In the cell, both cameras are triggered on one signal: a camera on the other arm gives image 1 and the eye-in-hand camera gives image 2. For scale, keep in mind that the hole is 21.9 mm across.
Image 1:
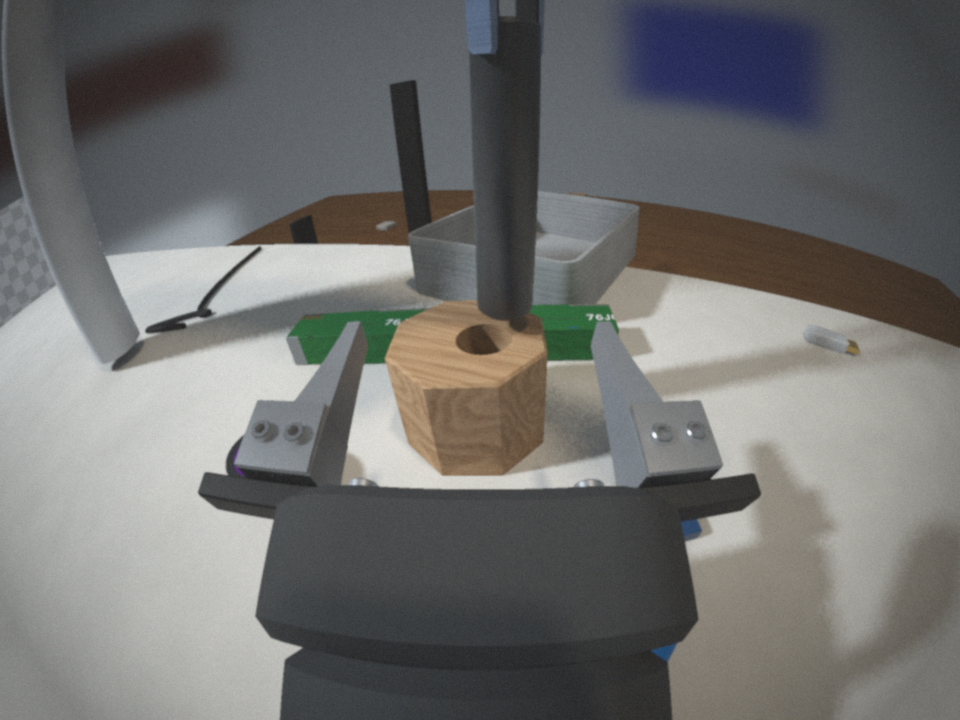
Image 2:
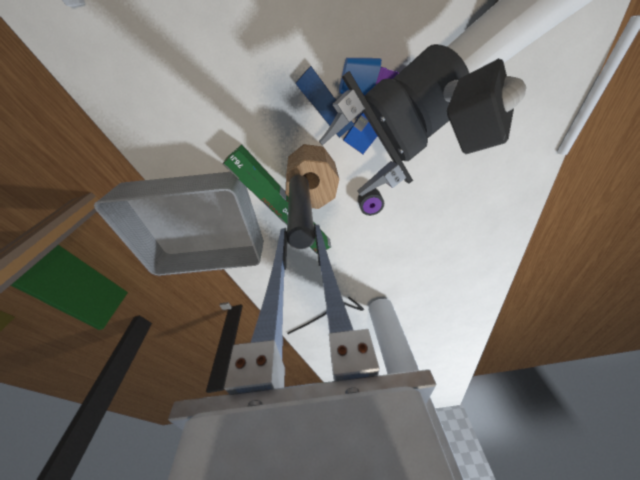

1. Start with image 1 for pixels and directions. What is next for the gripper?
Swing the gripped peg's tail end 2.5° left and 4.1° to the far side, pivoting on its tip. Shift the gripped peg 8.9 mm left and 9.4 mm to the near side. Then slide it straight in.
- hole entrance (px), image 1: (483, 338)
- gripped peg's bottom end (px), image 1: (504, 308)
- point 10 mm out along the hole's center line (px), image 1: (481, 316)
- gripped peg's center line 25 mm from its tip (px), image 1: (505, 250)
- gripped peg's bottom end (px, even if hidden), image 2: (298, 183)
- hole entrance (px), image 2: (310, 181)
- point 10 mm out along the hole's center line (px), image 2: (310, 185)
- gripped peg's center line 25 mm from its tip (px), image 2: (299, 193)
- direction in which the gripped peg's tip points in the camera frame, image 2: [-0.09, -0.60, 0.80]
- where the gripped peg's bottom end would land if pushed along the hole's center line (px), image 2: (299, 180)
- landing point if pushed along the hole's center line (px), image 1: (505, 324)
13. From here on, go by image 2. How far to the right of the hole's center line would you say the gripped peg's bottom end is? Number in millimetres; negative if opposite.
-12.9
